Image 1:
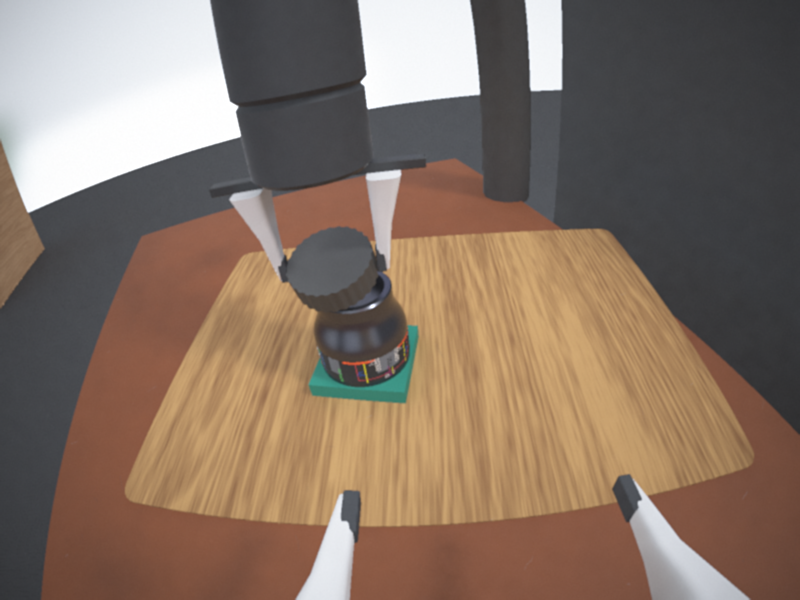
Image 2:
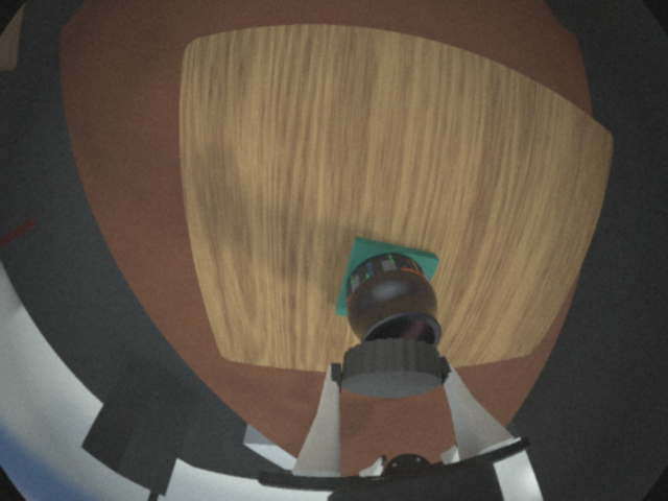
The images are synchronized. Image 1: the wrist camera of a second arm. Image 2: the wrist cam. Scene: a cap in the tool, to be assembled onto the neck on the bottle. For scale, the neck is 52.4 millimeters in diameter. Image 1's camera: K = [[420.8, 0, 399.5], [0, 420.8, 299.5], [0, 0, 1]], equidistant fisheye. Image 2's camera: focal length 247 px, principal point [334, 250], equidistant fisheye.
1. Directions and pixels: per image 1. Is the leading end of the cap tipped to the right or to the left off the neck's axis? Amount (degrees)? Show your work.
Leading end at [336, 276]
10 mm back along its center line: [331, 266]
If it were straight, that would be at [333, 263]
The difference has a component of 2.5 px to the left
At about 1.57 px/mm, that's 2.5 / 1.57 = 1.6 mm
Its rear end leans asin(1.6 / 10) = 9° that way, so its leading end points to the right
So: right, 9 degrees

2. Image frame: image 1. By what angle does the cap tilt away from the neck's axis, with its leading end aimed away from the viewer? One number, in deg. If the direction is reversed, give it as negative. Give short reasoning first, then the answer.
If it were straight, the cap would be seen about 58° from end-on
It's seen about 43° from end-on
Its rear end leans 58 - 43 = 15° toward the viewer, so its leading end points away from the viewer
So: 15
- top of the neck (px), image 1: [352, 287]
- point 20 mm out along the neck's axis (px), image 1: [347, 262]
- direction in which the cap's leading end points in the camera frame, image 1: [0.19, 0.57, 0.80]
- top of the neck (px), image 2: [402, 344]
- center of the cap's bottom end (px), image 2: [391, 359]
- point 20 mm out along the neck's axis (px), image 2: [409, 370]
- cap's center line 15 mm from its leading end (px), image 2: [391, 383]
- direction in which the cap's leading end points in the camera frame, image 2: [0.12, -0.68, 0.72]
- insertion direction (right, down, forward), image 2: [0.00, -0.44, 0.90]
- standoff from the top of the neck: 10.6 mm
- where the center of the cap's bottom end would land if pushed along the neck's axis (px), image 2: [388, 346]
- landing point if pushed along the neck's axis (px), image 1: [339, 289]

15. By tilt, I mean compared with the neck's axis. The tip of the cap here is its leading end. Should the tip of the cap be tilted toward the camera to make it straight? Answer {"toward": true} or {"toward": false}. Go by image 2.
{"toward": false}

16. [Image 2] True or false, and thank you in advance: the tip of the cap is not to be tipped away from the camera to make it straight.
False

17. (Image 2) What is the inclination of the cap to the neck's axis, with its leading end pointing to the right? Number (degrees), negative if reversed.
12

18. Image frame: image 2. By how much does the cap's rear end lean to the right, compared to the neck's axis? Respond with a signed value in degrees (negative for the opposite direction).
-12
